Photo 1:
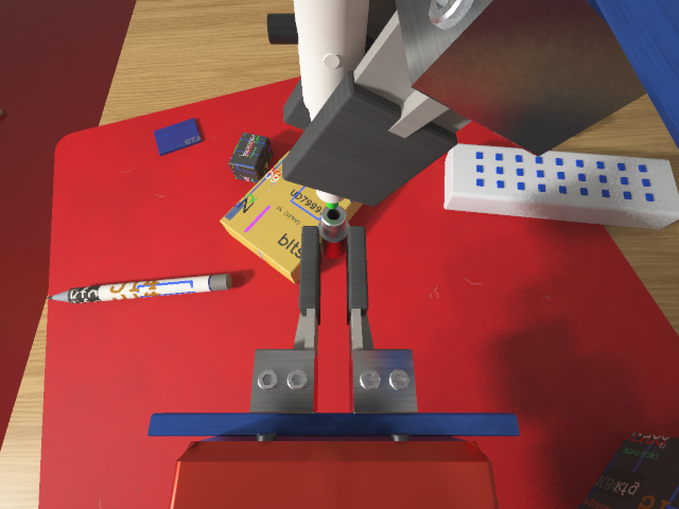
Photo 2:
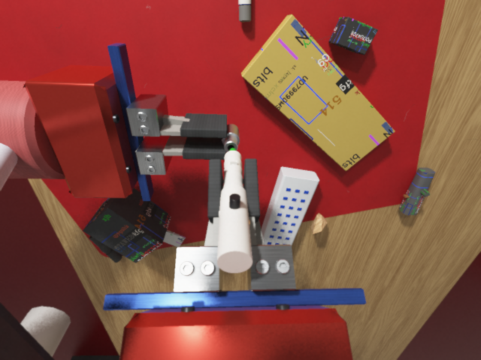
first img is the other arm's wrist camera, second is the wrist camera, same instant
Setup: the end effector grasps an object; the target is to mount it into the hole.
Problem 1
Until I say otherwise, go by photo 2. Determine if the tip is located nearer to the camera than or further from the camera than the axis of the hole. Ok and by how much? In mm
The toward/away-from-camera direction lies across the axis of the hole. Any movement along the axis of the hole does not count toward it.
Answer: nearer, 0.3 mm

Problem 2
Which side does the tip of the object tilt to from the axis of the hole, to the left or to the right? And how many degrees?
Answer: 0°

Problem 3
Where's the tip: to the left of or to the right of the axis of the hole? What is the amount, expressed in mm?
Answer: right, 1.2 mm

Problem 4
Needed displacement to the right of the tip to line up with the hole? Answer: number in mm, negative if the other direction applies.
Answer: -1.2
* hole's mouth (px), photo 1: (333, 214)
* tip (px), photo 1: (332, 204)
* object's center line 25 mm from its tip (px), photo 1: (332, 152)
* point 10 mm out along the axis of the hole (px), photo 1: (333, 198)
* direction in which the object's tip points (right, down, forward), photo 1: [0.00, 0.40, 0.92]
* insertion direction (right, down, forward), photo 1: [0.00, 0.40, 0.92]
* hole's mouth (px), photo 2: (230, 147)
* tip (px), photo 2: (232, 151)
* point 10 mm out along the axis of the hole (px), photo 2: (230, 155)
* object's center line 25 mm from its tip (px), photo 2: (233, 173)
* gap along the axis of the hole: 4.6 mm
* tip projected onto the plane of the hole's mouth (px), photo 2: (232, 147)
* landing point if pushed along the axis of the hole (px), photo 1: (332, 211)
